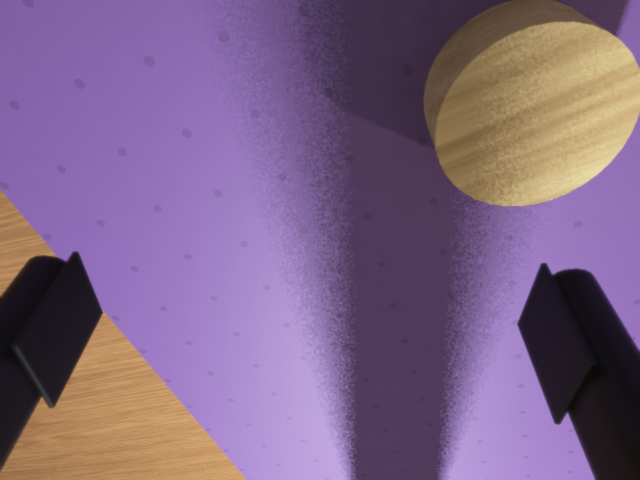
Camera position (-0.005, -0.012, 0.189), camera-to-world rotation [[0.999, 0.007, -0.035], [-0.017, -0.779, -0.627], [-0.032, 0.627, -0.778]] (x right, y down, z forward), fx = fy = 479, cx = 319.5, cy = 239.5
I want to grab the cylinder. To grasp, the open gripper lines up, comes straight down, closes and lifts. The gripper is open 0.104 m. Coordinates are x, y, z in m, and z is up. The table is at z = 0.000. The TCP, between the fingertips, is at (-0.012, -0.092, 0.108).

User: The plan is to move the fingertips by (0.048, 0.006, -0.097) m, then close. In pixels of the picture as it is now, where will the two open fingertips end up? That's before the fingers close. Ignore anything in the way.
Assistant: (309, 99) and (580, 103)

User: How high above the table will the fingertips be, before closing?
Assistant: 0.010 m

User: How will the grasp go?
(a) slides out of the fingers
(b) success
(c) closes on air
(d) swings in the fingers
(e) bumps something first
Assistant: e

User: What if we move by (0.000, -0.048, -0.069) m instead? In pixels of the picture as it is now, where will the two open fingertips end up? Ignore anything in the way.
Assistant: (194, 251) and (446, 257)

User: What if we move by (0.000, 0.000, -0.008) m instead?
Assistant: (104, 261) and (518, 272)

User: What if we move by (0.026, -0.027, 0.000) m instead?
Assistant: (215, 356) and (598, 367)

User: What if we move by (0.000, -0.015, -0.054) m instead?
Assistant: (167, 204) and (468, 211)

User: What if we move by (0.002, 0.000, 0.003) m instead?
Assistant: (96, 291) and (541, 303)

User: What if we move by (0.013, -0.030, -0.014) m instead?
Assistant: (182, 323) and (531, 333)

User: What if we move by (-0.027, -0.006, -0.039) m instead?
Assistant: (63, 210) and (396, 218)

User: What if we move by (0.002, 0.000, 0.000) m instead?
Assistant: (100, 283) and (537, 294)
